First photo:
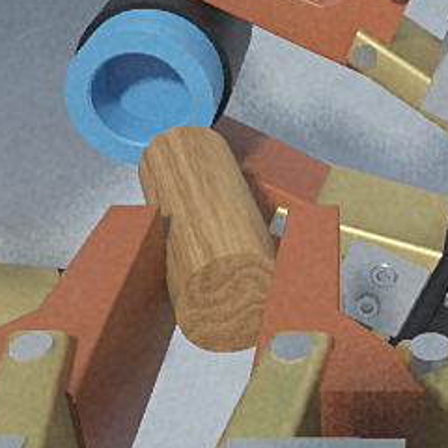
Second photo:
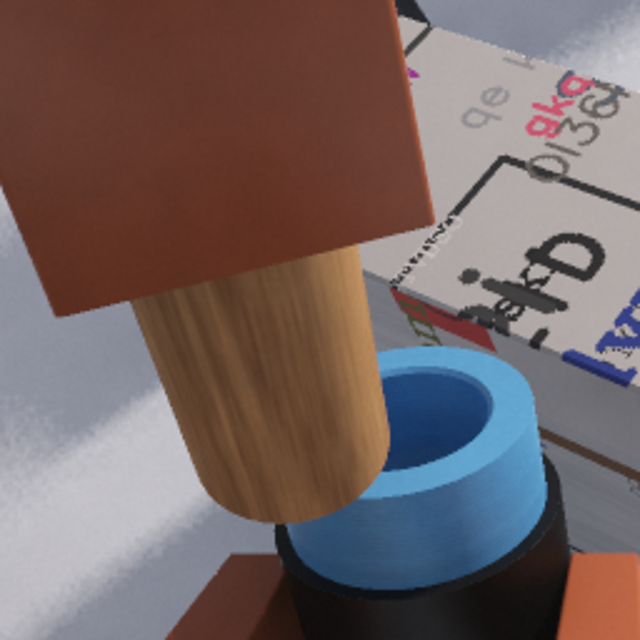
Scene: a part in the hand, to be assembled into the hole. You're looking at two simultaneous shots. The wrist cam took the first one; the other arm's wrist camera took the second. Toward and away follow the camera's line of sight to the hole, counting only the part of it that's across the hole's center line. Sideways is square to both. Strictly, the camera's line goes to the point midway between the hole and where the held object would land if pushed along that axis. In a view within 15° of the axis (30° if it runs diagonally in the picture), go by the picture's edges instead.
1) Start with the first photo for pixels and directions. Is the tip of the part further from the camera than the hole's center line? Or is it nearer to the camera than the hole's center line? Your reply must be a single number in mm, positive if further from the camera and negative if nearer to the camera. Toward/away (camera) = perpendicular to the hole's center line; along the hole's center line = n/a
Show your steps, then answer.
The first photo: tip at (186, 167), hole at (139, 100)
The second photo: tip at (293, 443), hole at (400, 416)
Let g be the gap along the axis, d the offset away from the first photo's camera, and s the offset to the right in the first photo
s ≈ 12.2 mm
In the first photo it looks 6.4 mm out along the axis: 0.48 g + 0.88 d - 0.06 s = 6.4
In the second photo it looks -0.5 mm out along the axis: 0.84 g + 0.2 d - 0.5 s = -0.5
Solving: g = 5.4 mm, d = 5.1 mm
Answer: 5.1
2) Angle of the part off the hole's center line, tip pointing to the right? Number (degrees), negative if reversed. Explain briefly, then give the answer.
Tip at (186, 167)
30 mm back along its center line: (220, 259)
If it were straight, that would be at (146, 266)
The difference has a component of 62.9 px to the right
At about 6.84 px/mm, that's 62.9 / 6.84 = 9.2 mm
Its tail end leans asin(9.2 / 30) = 18° that way, so its tip points to the left
Answer: -18
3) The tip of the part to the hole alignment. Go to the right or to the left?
Left
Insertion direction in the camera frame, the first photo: [0.00, -0.44, 0.90]
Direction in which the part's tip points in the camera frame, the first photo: [-0.35, -0.42, 0.84]
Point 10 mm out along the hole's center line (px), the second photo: (380, 326)
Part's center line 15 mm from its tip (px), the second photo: (262, 331)
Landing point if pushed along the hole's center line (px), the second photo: (307, 492)
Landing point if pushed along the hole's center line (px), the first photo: (192, 153)
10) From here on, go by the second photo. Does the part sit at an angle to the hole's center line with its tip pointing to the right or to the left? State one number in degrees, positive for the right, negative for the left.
-1
